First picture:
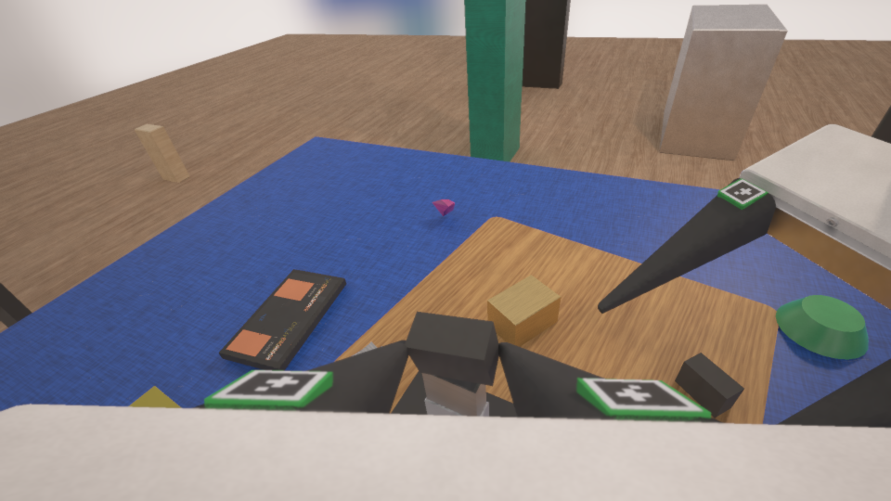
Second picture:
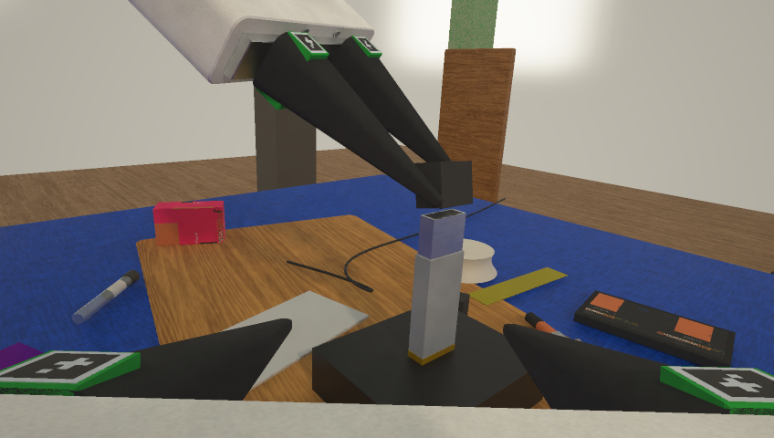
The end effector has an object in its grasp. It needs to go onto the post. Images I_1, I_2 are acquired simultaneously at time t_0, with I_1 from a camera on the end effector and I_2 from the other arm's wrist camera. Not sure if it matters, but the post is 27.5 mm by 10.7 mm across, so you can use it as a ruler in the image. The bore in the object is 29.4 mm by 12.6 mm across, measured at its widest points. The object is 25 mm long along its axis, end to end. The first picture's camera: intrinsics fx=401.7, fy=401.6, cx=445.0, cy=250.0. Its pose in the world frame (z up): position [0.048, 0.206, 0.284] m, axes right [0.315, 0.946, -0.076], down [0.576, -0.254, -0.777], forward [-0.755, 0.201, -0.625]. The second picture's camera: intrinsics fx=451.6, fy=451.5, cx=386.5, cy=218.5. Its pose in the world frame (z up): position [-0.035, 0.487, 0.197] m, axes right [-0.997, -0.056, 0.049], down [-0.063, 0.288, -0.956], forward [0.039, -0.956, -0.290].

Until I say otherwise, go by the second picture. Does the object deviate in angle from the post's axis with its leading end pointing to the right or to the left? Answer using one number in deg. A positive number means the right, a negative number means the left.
7
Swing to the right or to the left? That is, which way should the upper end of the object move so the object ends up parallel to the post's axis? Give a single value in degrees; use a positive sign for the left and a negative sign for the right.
-7
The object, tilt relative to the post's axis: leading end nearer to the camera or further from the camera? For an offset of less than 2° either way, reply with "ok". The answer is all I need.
Nearer
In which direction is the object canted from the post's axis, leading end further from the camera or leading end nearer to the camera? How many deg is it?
Nearer, 10°
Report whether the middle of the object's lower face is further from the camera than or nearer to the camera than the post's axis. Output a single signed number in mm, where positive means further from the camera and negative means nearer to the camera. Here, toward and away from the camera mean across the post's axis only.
-3.7
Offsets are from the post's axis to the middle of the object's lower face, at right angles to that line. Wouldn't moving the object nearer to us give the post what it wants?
No
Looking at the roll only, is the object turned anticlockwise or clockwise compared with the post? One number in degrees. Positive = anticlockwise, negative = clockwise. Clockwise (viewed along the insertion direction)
10
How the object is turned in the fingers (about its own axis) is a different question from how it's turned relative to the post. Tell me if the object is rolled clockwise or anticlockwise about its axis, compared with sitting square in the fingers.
Clockwise
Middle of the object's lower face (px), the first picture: (460, 361)
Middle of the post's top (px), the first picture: (453, 372)
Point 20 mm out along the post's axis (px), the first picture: (450, 344)
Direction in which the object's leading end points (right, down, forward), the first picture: [0.22, 0.65, 0.73]
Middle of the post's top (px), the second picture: (443, 214)
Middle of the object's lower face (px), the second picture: (445, 205)
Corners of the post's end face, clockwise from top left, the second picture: (420, 215), (452, 208), (466, 212), (434, 220)
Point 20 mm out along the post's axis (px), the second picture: (446, 180)
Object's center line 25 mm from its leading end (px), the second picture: (443, 162)
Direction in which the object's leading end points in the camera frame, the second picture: [0.05, 0.99, 0.10]
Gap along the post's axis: 5.9 mm
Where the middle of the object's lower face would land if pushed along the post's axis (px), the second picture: (444, 215)
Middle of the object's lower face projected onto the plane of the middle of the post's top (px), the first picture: (460, 369)
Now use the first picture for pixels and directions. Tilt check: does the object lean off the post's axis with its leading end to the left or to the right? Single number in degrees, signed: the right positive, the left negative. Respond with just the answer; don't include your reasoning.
9
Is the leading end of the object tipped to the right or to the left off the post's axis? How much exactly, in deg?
Right, 9°
